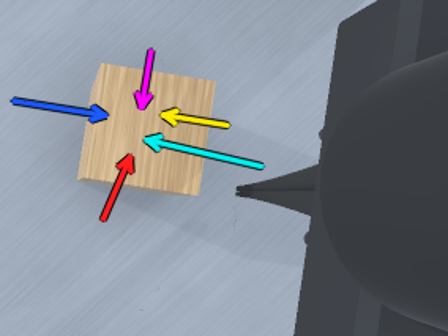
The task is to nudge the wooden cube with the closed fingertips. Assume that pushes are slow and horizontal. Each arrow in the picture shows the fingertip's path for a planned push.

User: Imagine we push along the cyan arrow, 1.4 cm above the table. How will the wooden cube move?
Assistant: It slides along with almost no turn.
